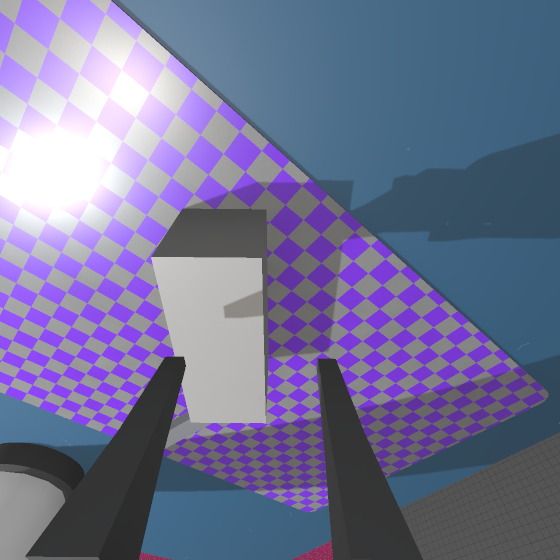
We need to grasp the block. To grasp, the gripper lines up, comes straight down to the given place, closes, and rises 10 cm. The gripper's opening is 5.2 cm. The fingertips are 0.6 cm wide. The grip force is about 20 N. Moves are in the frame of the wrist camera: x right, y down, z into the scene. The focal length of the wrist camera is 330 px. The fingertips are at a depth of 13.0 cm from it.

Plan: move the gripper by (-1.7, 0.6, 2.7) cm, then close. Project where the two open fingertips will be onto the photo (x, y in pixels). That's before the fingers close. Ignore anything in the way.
(164, 359) and (274, 361)

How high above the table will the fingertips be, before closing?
5.5 cm

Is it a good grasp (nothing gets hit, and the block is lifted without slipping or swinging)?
No
